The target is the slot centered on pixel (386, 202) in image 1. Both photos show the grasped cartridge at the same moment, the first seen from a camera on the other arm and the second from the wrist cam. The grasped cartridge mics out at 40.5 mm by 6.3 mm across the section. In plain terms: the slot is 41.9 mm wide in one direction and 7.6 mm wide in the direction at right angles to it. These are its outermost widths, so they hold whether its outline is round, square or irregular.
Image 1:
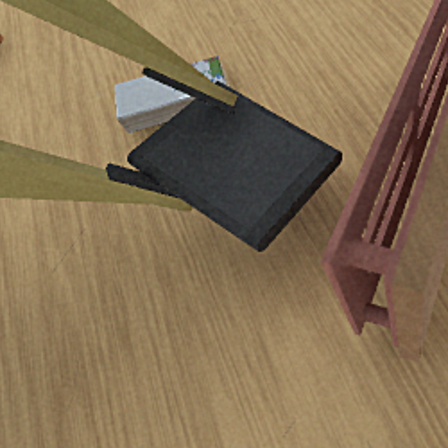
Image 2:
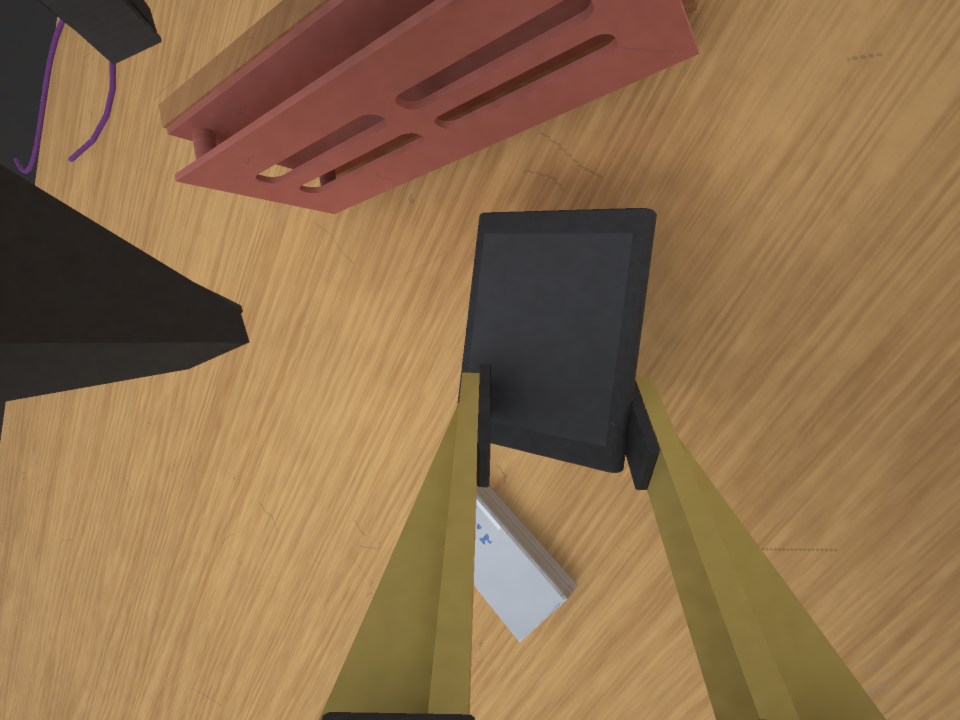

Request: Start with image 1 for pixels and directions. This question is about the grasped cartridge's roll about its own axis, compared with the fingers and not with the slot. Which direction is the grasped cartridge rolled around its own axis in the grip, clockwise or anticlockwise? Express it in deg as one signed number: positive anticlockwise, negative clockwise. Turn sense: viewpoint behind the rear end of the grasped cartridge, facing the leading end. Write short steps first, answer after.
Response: Across its leading end, its midline runs from (258, 251) to (343, 155)
Square in the fingers, that would run from (273, 256) to (335, 141)
So it's rolled about 31° anticlockwise
=> +31
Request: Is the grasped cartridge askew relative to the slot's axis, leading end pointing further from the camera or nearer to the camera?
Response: nearer
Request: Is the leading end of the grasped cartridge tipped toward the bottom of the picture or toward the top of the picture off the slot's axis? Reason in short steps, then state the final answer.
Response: Leading end at (303, 199)
50 mm back along its center line: (183, 124)
If it were straight, that would be at (163, 164)
The difference has a component of 43.6 px toward the top of the picture
At about 3.06 px/mm, that's 43.6 / 3.06 = 14.2 mm
Its rear end leans asin(14.2 / 50) = 16° that way, so its leading end points toward the bottom of the picture
=> down
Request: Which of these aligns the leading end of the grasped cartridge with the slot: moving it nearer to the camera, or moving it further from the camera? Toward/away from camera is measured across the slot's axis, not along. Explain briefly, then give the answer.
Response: Image 1: leading end at (303, 199), slot at (386, 202)
Image 2: leading end at (561, 213), slot at (517, 87)
Let g be the gap along the axis, d the offset away from image 1's camera, and s the offset downward in image 1
s ≈ 5.2 mm
In image 1 it looks 24.7 mm out along the axis: 0.98 g - 0.21 d = 24.7
In image 2 it looks 26.0 mm out along the axis: 0.89 g + 0.46 d + 0.05 s = 26.0
Solving: g = 26.3 mm, d = 5.1 mm
=> nearer
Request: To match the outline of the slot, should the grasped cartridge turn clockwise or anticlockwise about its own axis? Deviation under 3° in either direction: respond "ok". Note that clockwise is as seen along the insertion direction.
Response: ok
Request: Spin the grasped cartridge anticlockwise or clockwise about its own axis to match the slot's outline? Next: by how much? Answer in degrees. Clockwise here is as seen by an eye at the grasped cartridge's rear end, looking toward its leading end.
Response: 1° anticlockwise
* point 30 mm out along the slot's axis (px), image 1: (289, 178)
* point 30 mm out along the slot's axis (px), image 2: (542, 228)
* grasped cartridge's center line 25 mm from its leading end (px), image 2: (547, 327)
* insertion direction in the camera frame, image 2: [-0.17, -0.99, 0.01]
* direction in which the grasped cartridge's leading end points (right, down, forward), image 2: [0.12, -0.99, -0.04]
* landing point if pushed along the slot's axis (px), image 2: (540, 95)
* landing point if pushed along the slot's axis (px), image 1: (385, 220)
